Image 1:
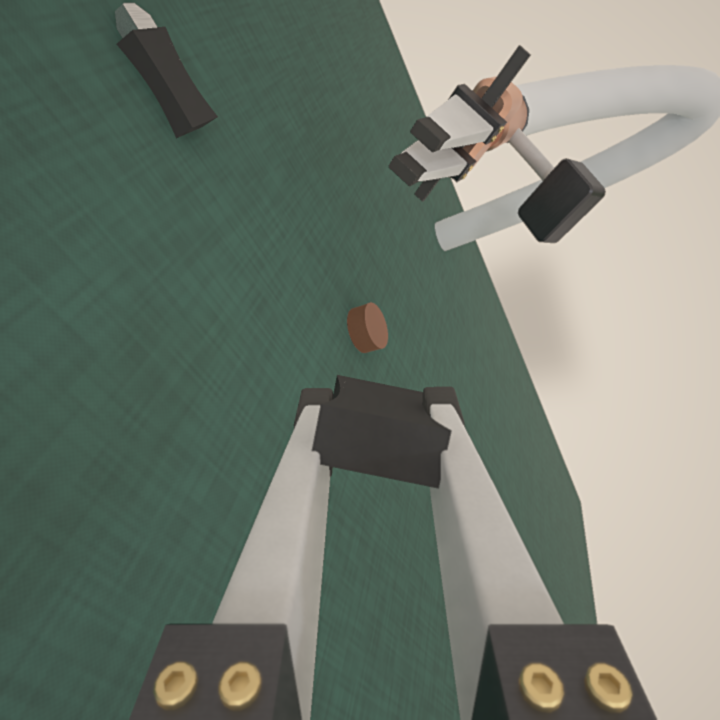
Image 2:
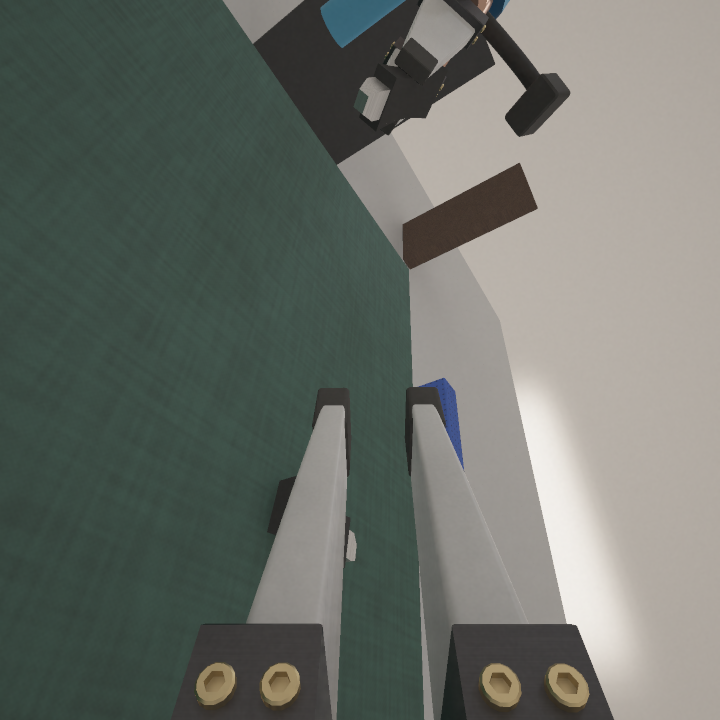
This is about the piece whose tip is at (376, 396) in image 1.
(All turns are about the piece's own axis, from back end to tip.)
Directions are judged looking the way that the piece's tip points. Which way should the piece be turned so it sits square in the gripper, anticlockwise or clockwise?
Anticlockwise
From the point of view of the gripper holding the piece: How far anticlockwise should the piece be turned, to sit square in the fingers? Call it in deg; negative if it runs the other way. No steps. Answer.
12
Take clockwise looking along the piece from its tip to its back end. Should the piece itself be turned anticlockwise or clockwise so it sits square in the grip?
Clockwise
